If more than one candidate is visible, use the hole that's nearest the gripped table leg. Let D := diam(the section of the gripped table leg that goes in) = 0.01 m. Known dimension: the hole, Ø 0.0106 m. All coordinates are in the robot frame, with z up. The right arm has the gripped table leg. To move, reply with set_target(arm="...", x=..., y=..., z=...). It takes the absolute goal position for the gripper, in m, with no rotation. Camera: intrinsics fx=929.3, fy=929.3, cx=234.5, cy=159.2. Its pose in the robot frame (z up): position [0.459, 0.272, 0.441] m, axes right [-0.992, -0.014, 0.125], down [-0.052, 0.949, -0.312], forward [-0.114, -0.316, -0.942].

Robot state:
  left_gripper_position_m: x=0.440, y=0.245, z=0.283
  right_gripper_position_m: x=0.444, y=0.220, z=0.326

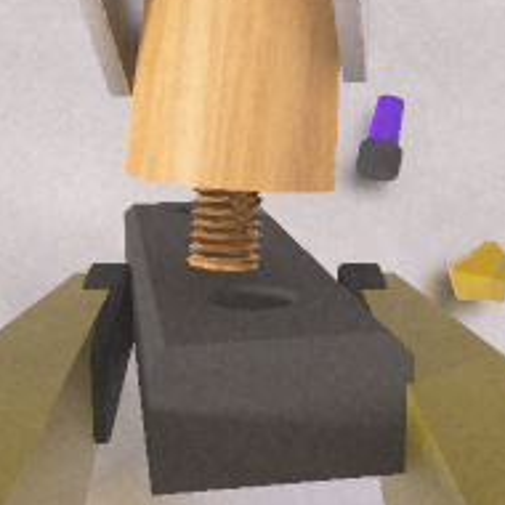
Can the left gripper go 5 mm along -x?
set_target(arm="left", x=0.435, y=0.245, z=0.283)
